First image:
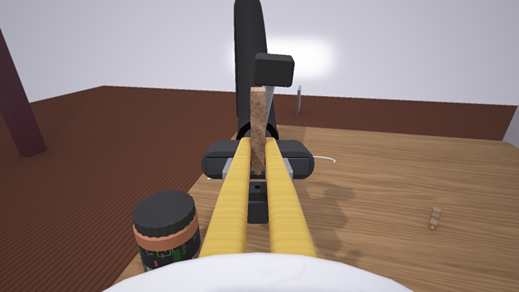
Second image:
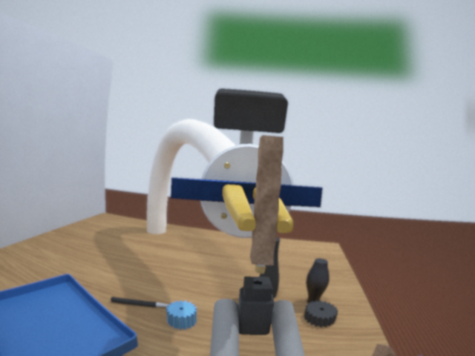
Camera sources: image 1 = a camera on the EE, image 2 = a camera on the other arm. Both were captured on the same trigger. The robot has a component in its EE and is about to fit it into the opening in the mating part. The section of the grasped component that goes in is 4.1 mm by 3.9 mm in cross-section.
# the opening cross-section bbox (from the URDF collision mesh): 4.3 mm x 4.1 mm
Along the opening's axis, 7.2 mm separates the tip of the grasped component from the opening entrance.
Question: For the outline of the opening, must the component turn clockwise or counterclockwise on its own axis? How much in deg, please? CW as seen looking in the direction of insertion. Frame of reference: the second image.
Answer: Unclear from this view: probably between 12° clockwise and 35° counterclockwise. I'd look again from closer, or from another side.

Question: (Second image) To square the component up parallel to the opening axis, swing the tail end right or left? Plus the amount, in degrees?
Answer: 0°

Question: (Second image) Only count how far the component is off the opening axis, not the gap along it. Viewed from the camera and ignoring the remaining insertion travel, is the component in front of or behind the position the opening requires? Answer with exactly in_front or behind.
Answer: in_front

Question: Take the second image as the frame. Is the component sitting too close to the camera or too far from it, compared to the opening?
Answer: Too close
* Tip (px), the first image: [258, 173]
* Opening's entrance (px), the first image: [257, 186]
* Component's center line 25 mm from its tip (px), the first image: [258, 137]
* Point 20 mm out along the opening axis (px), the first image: [257, 159]
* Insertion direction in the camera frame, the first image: [0.00, 0.90, 0.43]
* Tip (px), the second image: [260, 271]
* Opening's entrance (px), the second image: [257, 282]
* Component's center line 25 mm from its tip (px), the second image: [265, 211]
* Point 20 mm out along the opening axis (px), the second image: [262, 238]
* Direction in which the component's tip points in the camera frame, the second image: [-0.07, 1.00, 0.07]
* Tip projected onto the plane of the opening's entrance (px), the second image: [258, 287]
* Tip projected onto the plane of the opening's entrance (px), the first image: [258, 182]
